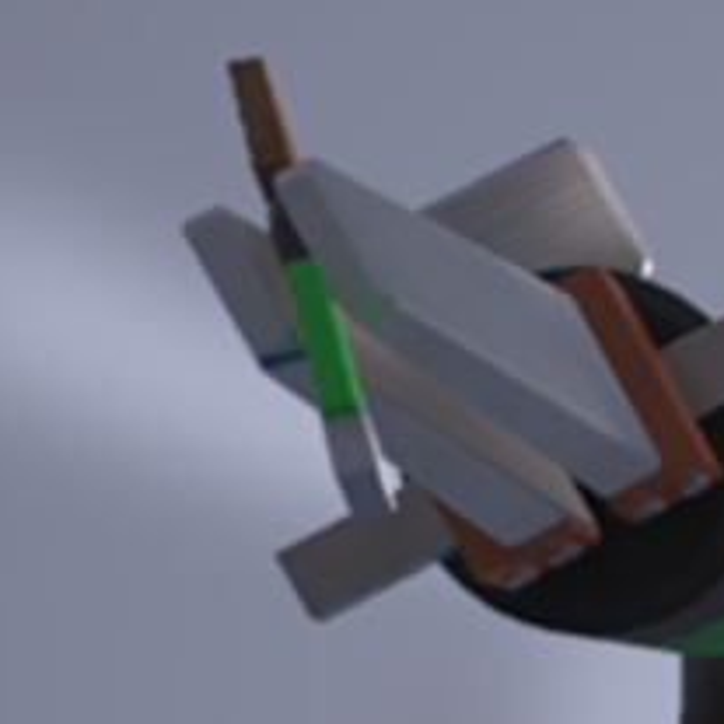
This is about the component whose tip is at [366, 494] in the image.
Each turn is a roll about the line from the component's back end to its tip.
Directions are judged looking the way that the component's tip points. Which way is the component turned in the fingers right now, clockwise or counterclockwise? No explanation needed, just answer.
Counterclockwise
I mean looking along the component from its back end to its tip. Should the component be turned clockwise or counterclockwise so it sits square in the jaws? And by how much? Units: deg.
19.0° clockwise
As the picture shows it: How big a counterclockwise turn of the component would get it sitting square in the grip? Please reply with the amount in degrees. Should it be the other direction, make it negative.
19.0
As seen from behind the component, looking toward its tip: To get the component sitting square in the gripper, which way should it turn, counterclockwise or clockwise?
Clockwise
